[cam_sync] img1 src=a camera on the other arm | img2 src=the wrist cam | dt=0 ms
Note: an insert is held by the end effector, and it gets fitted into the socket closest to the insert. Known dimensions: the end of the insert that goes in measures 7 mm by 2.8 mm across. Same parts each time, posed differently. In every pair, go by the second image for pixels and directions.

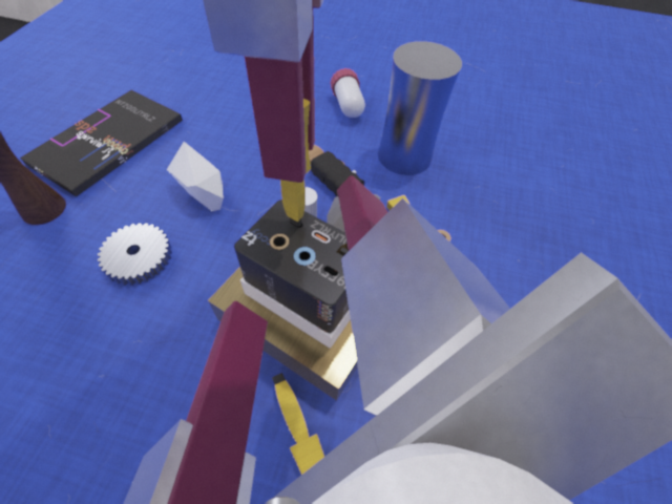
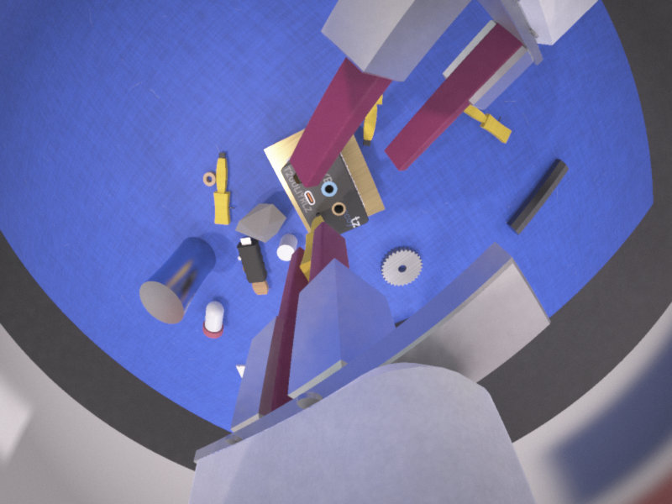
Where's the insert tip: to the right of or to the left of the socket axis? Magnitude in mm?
0 mm
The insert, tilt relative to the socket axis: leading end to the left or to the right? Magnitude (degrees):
right, 0.3 degrees
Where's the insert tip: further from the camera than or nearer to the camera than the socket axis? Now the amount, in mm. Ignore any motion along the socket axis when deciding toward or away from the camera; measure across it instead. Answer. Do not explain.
0 mm
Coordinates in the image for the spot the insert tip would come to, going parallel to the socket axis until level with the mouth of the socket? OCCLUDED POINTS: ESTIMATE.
(320, 217)
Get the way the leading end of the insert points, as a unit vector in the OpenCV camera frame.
[-0.04, -0.44, 0.90]

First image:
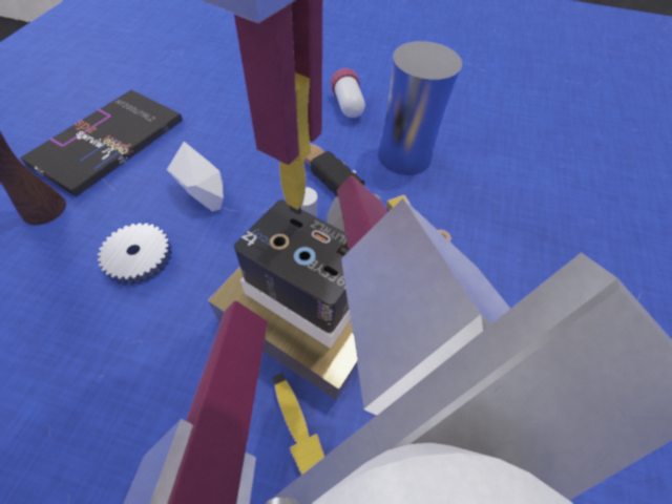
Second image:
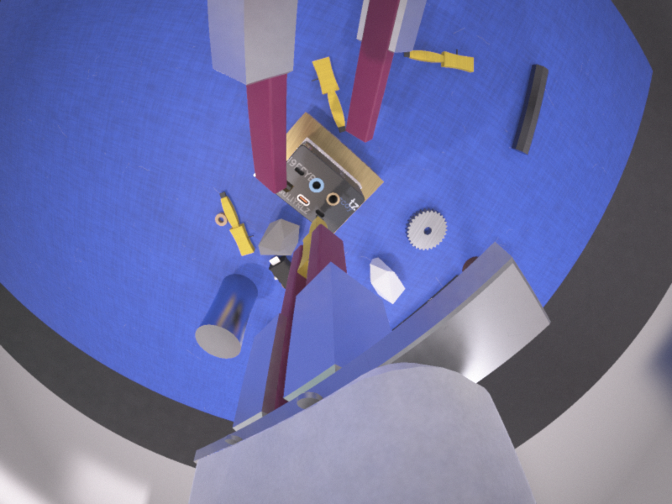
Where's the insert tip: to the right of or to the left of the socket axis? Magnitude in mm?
0 mm
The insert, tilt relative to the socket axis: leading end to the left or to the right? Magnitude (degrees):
0.0 degrees
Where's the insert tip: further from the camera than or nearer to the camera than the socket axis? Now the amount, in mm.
0 mm
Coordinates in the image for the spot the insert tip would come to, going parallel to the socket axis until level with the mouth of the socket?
(319, 213)
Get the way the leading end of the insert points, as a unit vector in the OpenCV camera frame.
[-0.06, -0.44, 0.90]

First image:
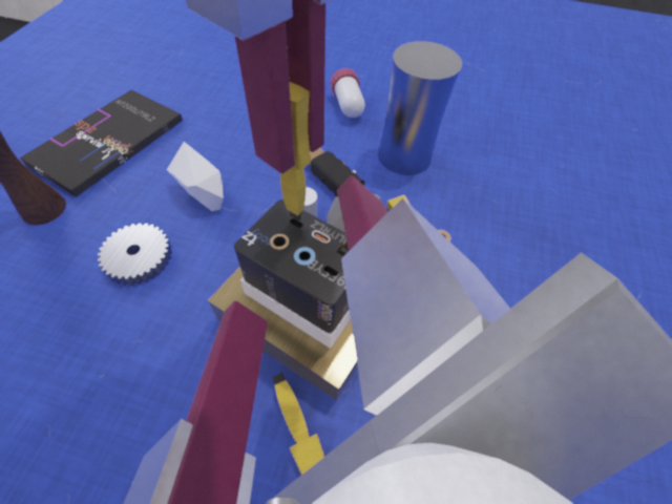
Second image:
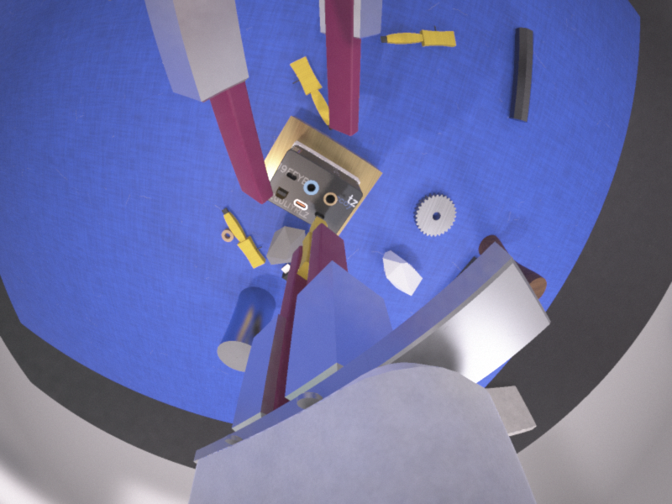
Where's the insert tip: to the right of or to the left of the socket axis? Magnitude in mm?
0 mm
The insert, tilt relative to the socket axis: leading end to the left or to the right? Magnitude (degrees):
0.0 degrees
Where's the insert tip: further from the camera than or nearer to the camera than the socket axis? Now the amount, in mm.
0 mm
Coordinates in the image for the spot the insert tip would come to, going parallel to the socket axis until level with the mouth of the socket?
(319, 215)
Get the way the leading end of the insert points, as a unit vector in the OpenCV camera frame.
[-0.06, -0.44, 0.90]

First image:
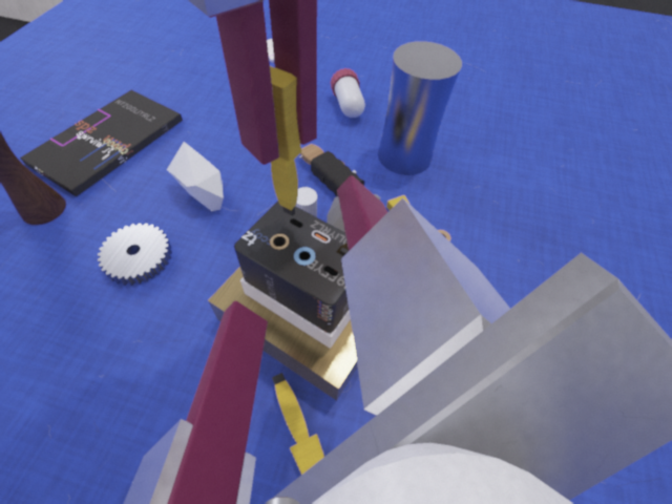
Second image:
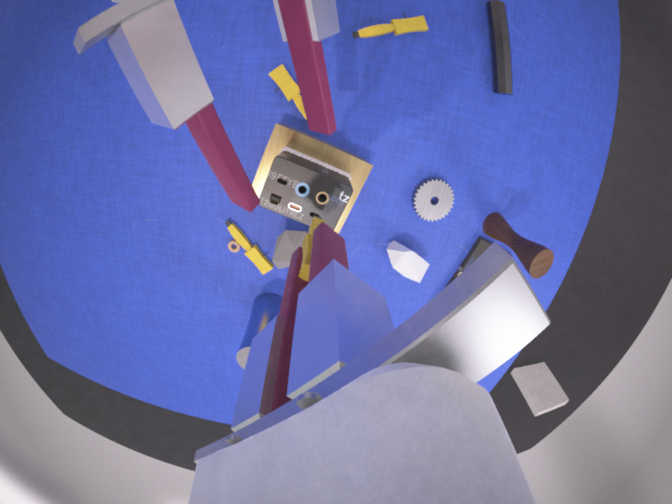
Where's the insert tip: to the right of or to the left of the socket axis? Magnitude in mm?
right, 3 mm
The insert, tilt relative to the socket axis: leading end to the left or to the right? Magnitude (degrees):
left, 1.2 degrees
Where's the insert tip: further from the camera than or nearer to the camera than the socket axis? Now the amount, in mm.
nearer, 2 mm
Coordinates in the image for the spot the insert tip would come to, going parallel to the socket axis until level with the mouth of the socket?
(318, 212)
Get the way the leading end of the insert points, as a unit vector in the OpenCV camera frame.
[-0.08, -0.44, 0.89]
